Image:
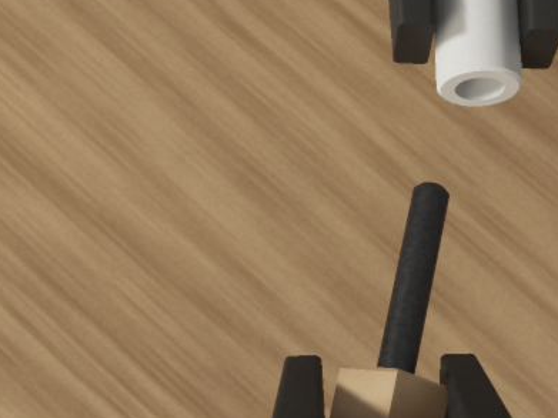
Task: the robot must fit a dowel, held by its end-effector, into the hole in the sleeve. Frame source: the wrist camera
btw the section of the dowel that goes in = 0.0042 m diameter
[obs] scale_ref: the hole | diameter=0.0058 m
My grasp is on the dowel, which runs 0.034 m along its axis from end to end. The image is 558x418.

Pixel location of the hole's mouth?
(479, 89)

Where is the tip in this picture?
(432, 187)

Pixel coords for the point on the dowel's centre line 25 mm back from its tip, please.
(390, 398)

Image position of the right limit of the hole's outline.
(504, 87)

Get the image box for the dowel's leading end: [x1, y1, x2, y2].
[420, 181, 444, 192]

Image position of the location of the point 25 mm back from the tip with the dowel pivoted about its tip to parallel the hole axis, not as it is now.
(441, 404)

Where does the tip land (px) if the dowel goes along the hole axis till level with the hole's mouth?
(428, 94)

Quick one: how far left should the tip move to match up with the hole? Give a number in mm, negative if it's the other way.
-5.9

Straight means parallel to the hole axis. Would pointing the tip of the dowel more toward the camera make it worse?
No

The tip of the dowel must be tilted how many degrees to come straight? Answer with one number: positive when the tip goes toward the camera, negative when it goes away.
+2°

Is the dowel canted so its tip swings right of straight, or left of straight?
Right

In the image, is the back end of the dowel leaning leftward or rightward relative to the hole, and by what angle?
Leftward, 13°
